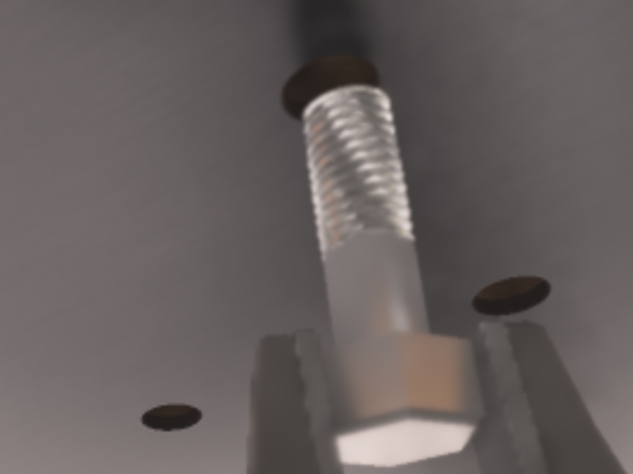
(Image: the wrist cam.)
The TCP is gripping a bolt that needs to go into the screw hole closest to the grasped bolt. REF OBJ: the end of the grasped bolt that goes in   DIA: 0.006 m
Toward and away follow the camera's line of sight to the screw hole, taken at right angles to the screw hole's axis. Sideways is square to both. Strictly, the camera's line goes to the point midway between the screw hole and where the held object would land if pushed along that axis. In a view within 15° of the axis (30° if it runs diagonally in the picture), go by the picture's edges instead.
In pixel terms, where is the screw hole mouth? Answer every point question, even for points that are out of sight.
[329, 90]
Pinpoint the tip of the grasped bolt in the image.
[345, 109]
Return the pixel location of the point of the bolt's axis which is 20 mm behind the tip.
[387, 370]
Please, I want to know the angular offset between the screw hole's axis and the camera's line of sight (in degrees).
49°
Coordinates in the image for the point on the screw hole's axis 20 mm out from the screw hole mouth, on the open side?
[374, 328]
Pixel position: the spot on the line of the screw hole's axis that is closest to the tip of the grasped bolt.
[334, 116]
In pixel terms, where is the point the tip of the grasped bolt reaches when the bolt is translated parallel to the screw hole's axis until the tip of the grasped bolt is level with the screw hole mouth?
[340, 83]
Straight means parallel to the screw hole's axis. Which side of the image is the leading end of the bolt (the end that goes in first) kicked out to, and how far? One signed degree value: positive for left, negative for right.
-2°
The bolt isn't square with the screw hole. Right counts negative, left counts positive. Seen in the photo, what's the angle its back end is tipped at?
2°
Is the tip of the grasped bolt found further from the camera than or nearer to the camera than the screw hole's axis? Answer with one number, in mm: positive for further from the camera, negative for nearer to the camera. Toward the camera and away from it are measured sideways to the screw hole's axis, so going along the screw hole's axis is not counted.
-0.5
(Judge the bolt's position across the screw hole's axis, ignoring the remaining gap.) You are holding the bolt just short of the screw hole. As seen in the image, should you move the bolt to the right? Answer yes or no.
No
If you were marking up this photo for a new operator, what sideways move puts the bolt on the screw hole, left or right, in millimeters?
Left, 0.8 mm
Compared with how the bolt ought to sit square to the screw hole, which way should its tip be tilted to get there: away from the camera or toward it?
Away from the camera
